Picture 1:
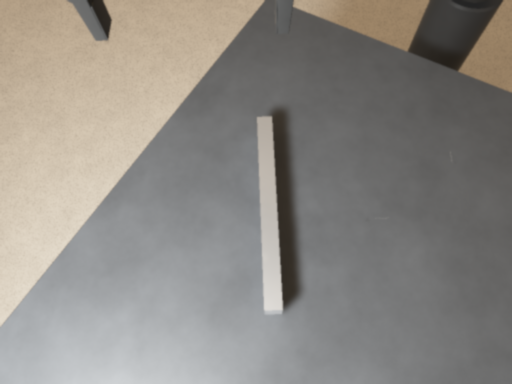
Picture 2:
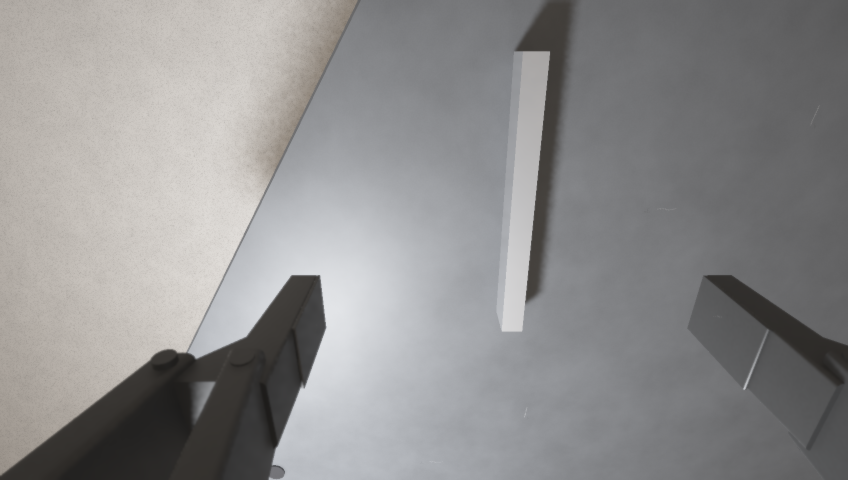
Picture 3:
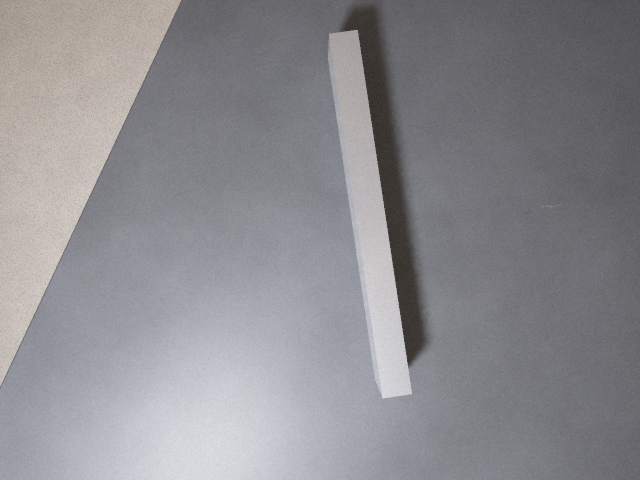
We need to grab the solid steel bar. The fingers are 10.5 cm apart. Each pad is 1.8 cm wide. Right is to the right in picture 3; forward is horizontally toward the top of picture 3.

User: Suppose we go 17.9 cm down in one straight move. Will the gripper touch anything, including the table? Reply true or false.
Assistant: false
